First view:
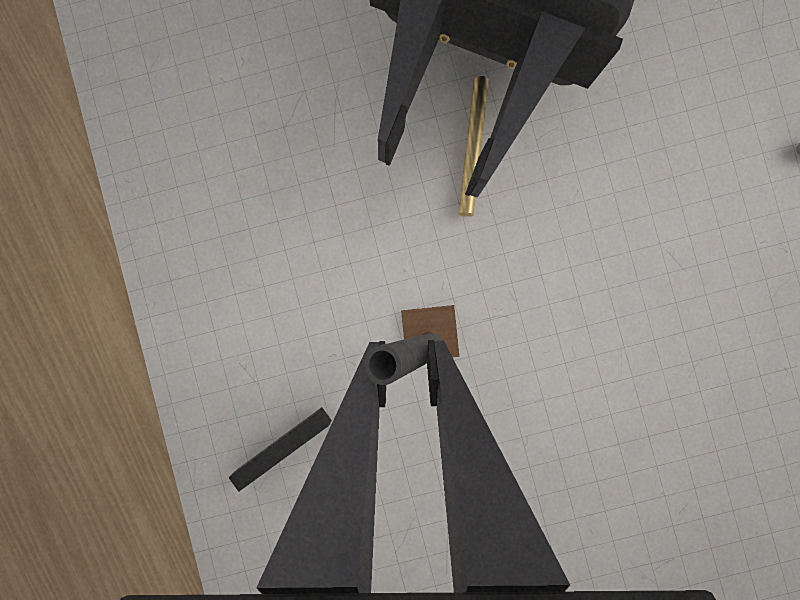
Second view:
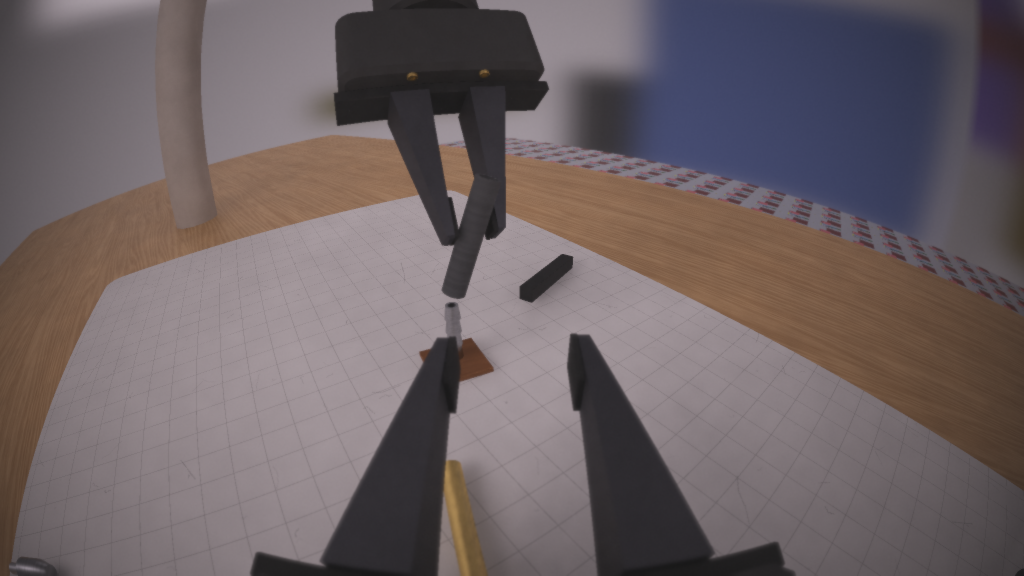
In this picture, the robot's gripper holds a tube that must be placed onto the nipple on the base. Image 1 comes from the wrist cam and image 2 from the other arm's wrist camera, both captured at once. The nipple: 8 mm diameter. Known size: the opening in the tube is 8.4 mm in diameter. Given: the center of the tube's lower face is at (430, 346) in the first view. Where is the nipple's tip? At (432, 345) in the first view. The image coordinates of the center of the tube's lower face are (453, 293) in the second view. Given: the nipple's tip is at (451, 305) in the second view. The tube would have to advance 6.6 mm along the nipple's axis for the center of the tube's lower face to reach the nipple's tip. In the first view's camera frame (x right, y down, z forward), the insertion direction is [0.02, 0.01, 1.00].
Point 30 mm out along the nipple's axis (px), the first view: (438, 356)
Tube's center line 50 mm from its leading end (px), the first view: (388, 362)
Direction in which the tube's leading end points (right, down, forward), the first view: [0.34, 0.03, 0.94]
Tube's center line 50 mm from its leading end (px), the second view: (485, 188)
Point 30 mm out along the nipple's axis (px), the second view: (447, 245)
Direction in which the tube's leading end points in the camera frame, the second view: [-0.31, 0.88, 0.37]
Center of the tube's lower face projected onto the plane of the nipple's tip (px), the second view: (454, 305)
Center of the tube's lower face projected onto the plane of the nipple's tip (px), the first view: (429, 344)
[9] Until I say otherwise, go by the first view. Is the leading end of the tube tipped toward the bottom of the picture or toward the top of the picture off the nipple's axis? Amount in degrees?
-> Down, 1 degree
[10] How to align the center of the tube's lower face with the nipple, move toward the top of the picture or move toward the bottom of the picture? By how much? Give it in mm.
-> Down, 1 mm
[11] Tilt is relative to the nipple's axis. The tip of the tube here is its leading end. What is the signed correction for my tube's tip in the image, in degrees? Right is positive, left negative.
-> -19°
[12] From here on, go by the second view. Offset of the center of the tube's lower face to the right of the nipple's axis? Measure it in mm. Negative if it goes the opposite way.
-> +1
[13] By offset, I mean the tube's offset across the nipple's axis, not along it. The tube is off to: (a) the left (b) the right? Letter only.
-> b
